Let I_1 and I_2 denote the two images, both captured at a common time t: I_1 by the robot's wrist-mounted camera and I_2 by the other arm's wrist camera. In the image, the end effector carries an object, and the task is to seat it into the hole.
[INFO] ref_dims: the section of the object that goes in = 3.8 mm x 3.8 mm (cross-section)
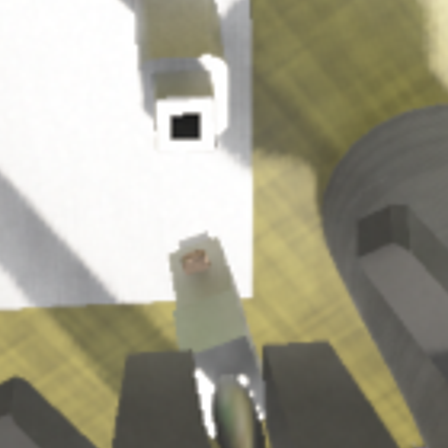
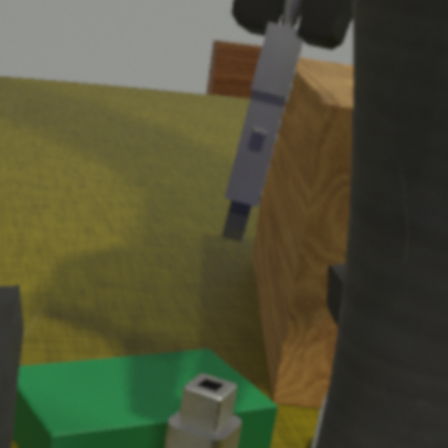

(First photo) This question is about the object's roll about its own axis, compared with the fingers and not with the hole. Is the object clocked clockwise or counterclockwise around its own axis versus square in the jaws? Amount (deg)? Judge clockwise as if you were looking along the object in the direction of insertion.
Can't tell exactly from this view: somewhere between 11.0° counterclockwise and 40.0° counterclockwise. I'd look again from closer, or from another side.

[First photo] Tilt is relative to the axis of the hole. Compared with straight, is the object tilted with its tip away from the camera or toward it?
It's tilted with its tip away from the camera.

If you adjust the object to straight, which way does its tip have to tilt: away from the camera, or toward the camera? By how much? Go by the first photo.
Toward the camera, 13.5 degrees

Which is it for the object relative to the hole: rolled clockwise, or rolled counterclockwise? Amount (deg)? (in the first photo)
Can't tell exactly from this view: probably between 3.0° counterclockwise and 33.0° counterclockwise. I'd look again from closer, or from another side.

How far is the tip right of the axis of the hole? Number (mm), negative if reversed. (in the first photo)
0.0

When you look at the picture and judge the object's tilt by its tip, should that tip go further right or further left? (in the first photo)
The tip should go further right.

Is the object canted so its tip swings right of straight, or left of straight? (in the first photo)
Left

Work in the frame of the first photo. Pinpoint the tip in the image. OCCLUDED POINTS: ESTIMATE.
[197, 249]

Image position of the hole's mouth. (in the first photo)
[185, 126]

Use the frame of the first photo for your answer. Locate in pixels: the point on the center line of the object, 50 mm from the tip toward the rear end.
[239, 434]

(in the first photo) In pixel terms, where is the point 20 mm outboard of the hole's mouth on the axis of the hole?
[193, 205]

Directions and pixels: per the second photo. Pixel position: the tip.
[232, 239]

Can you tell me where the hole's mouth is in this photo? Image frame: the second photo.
[210, 384]

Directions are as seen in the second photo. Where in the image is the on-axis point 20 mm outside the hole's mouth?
[225, 288]

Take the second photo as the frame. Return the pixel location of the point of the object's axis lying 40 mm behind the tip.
[287, 27]

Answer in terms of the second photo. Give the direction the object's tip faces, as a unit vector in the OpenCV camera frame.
[-0.25, 0.96, 0.12]

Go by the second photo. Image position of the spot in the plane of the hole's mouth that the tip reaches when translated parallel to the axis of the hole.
[210, 385]

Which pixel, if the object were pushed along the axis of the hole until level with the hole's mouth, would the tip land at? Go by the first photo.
[185, 127]

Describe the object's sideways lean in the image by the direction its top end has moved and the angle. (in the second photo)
Right, 6.4°

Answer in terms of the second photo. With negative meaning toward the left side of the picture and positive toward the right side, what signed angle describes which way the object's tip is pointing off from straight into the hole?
-6.4°
